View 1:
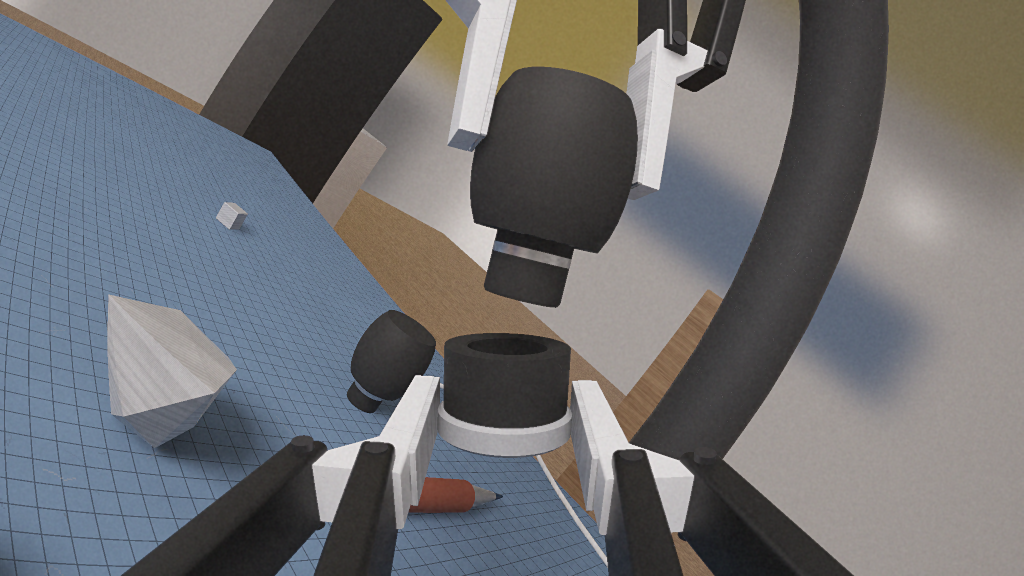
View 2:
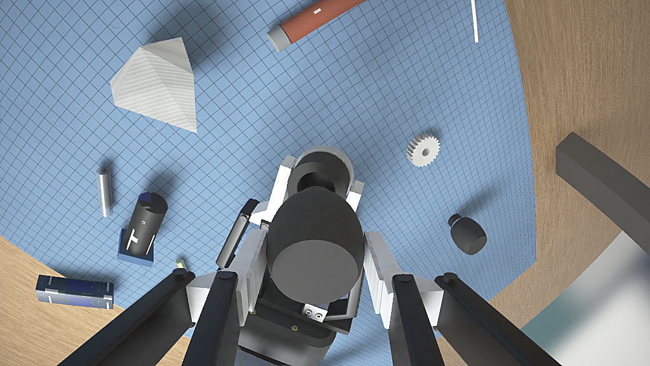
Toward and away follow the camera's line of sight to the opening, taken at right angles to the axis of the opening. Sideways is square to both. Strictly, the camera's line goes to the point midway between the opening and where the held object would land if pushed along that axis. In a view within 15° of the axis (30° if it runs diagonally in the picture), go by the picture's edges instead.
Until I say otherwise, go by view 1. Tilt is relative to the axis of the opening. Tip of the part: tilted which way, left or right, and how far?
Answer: 11° to the left
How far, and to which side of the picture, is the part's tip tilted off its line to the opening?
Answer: 11° to the left
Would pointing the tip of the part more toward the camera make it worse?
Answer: Yes
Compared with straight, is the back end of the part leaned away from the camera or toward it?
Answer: Away from the camera
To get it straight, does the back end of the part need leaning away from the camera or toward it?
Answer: Toward the camera
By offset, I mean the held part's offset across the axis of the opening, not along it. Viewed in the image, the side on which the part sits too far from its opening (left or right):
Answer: Right
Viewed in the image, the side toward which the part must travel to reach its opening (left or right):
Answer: Left
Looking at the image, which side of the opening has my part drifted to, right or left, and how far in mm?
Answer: Right, 2.9 mm
